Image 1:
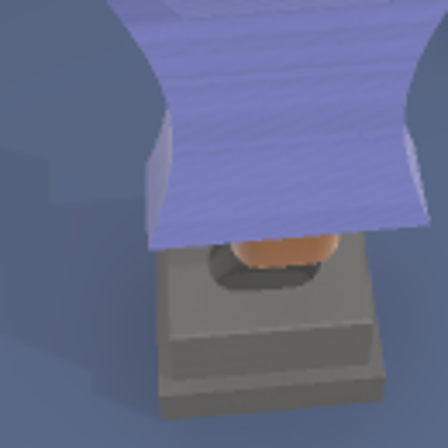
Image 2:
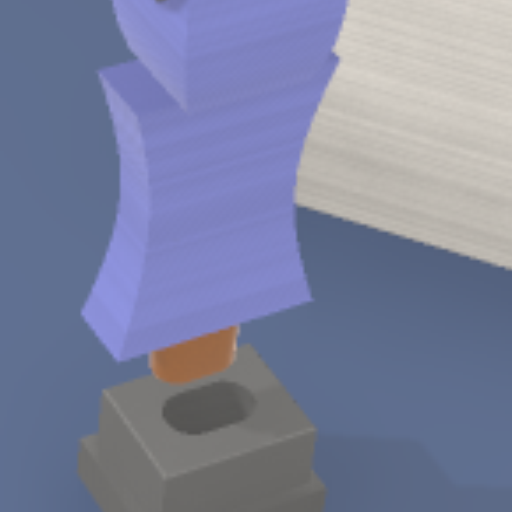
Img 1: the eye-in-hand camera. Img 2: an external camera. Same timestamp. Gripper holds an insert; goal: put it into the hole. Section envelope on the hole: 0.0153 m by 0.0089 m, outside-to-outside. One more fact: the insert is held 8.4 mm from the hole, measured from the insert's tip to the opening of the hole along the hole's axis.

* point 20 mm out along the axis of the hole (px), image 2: (220, 311)
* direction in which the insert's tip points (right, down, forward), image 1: [0.00, 0.69, 0.72]
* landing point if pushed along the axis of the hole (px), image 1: (285, 273)
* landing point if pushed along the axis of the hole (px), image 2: (187, 402)
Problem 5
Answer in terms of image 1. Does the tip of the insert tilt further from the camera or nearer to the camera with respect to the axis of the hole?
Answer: further
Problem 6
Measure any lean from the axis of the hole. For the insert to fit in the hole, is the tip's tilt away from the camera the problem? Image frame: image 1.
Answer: Yes
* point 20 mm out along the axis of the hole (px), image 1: (262, 175)
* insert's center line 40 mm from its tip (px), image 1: (285, 48)
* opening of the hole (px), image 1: (264, 259)
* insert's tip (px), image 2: (191, 362)
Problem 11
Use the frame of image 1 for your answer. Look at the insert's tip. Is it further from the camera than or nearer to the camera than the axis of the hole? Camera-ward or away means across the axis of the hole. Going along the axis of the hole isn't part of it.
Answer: nearer
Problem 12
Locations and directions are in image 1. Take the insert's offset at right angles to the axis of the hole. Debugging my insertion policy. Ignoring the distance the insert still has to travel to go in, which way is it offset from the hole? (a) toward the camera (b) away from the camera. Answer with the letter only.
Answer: a
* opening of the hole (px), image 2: (209, 407)
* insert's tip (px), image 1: (285, 240)
